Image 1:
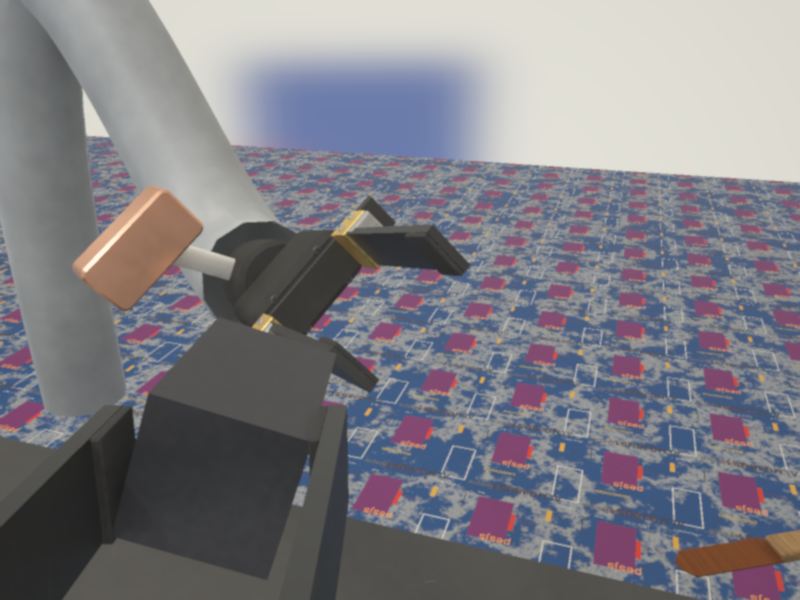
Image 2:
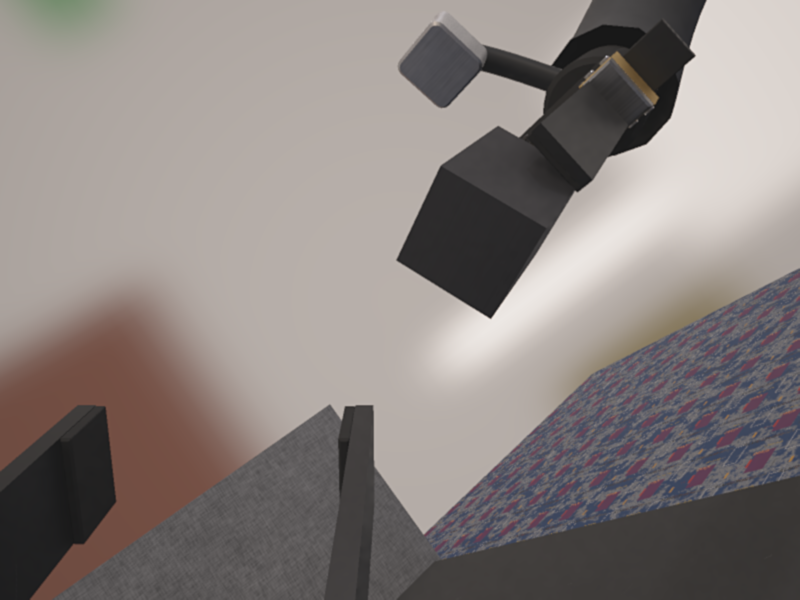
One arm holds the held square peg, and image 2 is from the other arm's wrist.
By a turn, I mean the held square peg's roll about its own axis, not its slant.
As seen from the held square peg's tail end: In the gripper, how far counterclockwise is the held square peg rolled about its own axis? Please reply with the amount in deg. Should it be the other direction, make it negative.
-18
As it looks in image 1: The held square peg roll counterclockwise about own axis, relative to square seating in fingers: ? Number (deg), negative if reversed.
-18
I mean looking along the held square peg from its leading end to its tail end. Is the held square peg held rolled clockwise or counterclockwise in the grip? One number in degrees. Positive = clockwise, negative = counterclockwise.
-18
